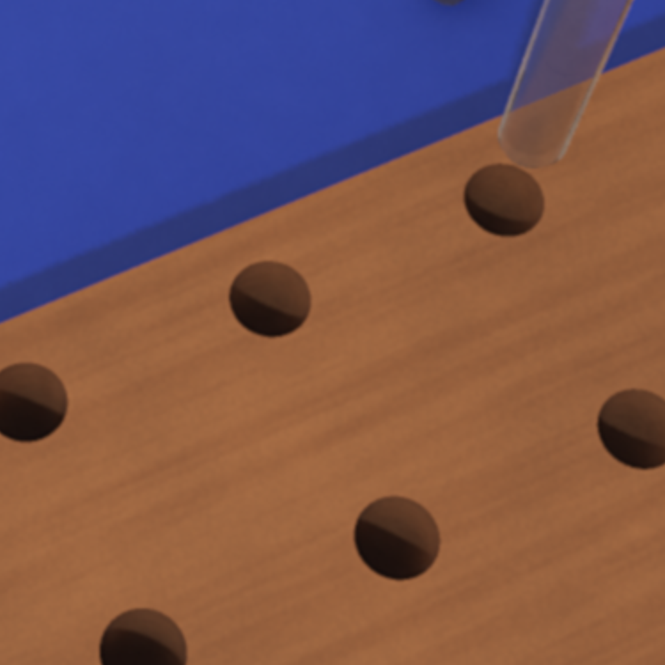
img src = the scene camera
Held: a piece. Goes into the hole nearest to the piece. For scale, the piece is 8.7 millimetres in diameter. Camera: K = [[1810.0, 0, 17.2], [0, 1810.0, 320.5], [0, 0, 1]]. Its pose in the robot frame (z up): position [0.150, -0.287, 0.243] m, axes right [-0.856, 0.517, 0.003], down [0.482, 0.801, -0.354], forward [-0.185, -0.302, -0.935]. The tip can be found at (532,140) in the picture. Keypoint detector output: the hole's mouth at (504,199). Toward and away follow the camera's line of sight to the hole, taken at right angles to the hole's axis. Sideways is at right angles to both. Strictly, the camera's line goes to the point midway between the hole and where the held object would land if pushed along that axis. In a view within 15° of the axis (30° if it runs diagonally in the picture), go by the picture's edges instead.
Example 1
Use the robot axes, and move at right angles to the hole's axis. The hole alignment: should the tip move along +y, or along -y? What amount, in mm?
+y, 2.3 mm
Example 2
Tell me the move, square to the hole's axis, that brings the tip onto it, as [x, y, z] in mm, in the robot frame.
[2.7, 2.3, 0.0]
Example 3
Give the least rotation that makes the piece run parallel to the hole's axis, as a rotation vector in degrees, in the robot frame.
[-4, -3, 0]
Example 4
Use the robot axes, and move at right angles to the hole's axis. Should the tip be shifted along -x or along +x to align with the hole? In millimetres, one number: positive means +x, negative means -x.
2.7
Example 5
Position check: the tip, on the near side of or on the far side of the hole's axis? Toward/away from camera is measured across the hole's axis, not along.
far side
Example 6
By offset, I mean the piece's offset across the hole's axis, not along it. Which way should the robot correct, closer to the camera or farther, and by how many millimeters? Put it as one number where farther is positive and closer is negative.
-3.4 mm
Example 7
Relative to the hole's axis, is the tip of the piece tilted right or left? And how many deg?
right, 5 deg
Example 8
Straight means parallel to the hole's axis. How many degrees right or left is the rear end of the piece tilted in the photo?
5° left.
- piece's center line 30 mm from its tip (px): (585,8)
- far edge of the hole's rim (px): (522,169)
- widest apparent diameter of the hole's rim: 82 px
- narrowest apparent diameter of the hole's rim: 71 px
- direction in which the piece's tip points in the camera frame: [0.07, 0.38, 0.92]
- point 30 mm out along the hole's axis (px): (571,89)
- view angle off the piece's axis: 30 deg
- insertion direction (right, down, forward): [0.00, 0.35, 0.94]
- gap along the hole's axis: 10.5 mm
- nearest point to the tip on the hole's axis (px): (525,164)
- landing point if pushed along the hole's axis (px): (510,176)
